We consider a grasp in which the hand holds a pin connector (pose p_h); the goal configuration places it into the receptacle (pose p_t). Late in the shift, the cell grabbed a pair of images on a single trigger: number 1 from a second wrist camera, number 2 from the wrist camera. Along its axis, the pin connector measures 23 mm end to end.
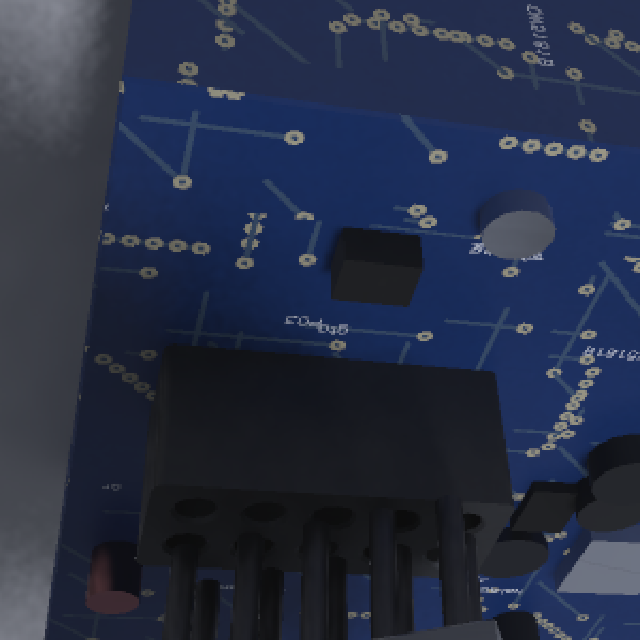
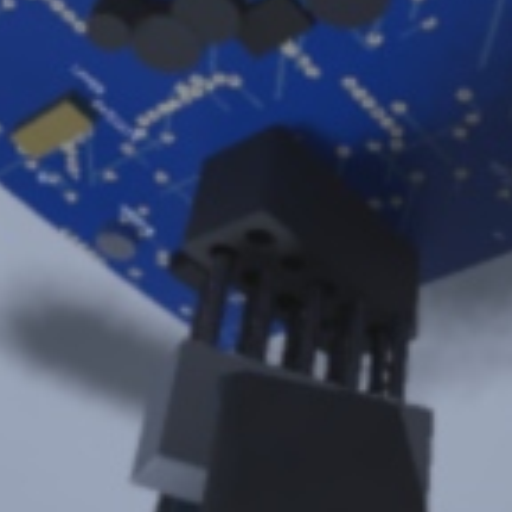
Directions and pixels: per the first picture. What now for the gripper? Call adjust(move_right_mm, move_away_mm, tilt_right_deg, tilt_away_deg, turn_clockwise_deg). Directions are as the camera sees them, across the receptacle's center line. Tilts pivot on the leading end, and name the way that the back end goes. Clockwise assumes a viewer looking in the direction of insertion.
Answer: adjust(0.0, -0.5, 2, 5, 28)
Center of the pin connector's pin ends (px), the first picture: (325, 545)
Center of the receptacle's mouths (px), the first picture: (325, 535)
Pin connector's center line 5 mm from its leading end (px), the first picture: (324, 606)
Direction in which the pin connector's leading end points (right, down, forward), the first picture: [-0.07, -0.63, 0.77]
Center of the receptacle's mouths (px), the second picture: (304, 296)
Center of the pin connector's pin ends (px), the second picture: (306, 299)
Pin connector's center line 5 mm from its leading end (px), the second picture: (300, 340)
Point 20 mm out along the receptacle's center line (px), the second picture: (282, 465)
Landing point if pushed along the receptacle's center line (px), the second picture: (307, 294)
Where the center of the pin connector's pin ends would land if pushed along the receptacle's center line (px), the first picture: (325, 538)
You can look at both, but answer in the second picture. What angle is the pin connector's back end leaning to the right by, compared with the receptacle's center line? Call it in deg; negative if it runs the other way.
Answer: -1
